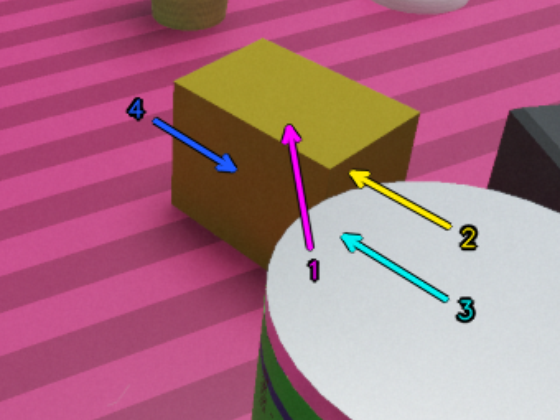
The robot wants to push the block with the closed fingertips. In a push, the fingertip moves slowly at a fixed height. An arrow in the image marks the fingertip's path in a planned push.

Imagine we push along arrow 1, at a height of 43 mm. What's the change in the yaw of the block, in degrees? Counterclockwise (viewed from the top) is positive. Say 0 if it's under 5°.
29
